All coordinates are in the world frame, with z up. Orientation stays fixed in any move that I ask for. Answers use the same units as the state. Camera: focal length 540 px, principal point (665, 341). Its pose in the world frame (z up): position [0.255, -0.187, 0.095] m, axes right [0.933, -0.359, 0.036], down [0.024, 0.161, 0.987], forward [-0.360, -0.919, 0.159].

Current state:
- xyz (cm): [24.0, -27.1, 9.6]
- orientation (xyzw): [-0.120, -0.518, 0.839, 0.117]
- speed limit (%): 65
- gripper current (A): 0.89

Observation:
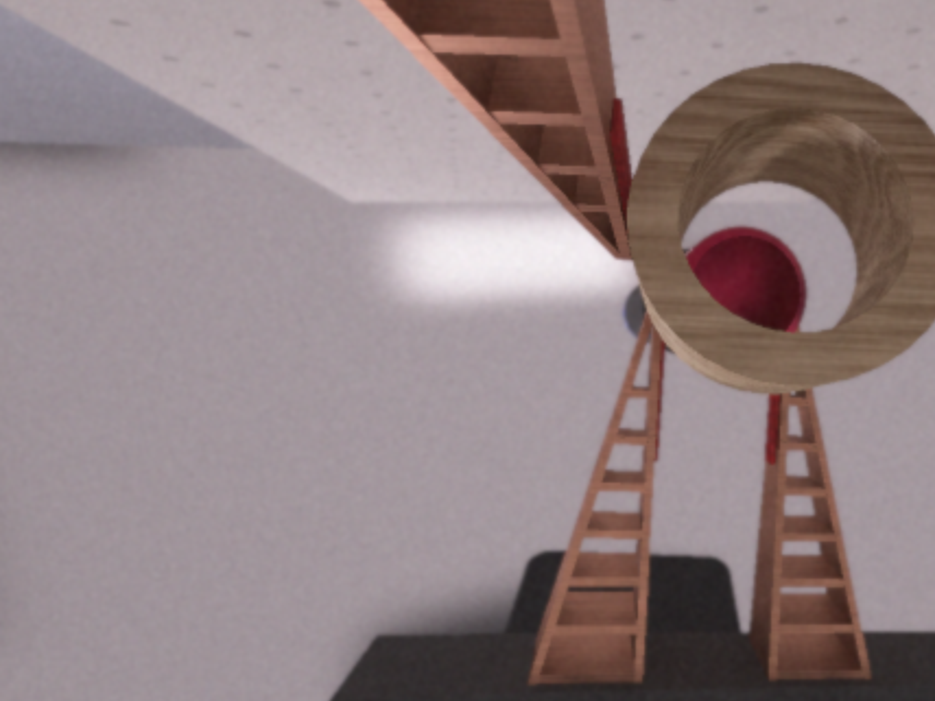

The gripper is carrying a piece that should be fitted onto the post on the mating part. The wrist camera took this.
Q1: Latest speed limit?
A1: 65%

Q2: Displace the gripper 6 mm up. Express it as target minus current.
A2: [0.0, 0.0, 0.6]

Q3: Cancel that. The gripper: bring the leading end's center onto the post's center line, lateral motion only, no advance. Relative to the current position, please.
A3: [-0.1, 0.1, 0.4]
